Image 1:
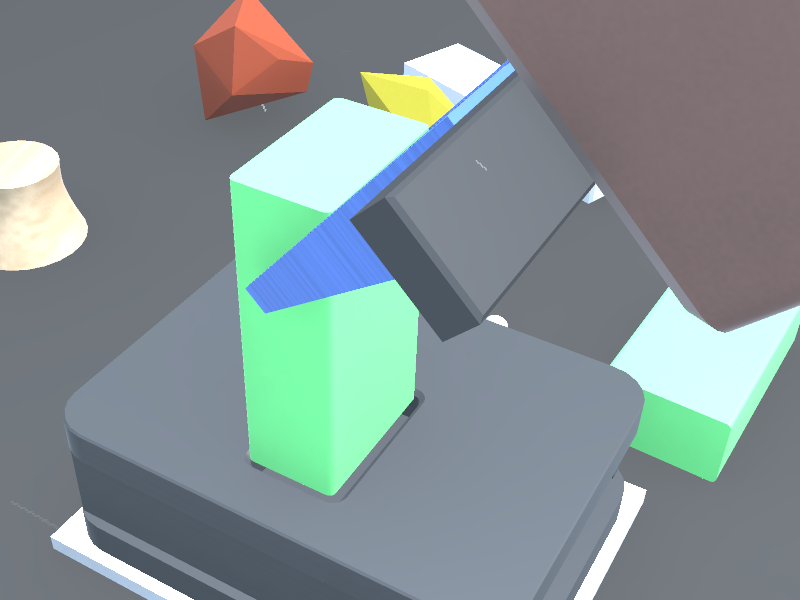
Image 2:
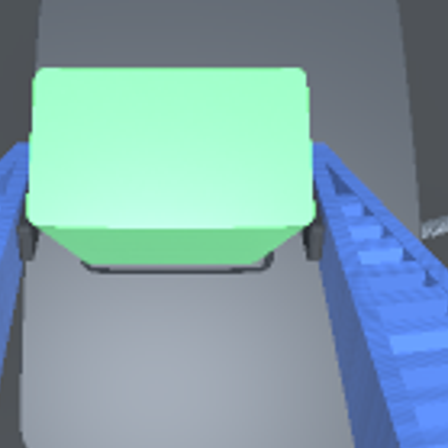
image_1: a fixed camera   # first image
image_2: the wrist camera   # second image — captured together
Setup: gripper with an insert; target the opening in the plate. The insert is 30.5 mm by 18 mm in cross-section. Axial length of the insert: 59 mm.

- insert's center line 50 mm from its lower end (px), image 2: (170, 163)
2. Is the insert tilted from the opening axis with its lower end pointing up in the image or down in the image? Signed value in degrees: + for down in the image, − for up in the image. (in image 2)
0
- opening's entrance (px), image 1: (337, 426)
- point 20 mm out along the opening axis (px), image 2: (177, 199)
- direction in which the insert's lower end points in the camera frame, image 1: [-0.03, 0.79, 0.62]
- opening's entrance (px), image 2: (176, 215)
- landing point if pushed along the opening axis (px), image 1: (334, 430)
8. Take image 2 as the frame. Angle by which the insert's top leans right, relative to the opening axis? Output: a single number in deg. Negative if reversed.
0
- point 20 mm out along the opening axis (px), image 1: (337, 345)
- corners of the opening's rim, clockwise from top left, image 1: (338, 361), (423, 395), (336, 502), (245, 460)
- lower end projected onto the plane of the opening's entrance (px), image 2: (170, 215)
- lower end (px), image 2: (170, 215)
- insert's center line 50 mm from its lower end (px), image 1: (333, 201)
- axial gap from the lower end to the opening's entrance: 1.2 mm
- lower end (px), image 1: (334, 426)
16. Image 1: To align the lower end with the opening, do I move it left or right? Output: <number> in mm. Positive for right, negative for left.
0.5
